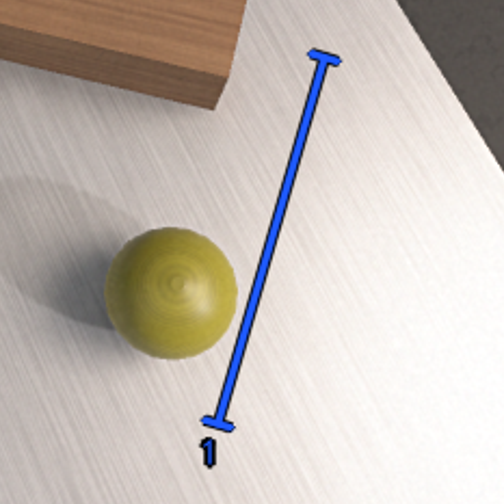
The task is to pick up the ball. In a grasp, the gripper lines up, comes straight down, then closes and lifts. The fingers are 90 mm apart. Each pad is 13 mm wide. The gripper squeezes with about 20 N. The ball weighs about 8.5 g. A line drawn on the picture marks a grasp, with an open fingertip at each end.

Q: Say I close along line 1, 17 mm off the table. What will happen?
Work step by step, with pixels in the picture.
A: Open fingertips: [217, 423] and [324, 57]
Way in: clear.
The fingers overlap it by 7 mm from their tips.
They only catch its edge, so the first finger pushes it aside.
Answer: A finger catches its edge, and pushes it aside.
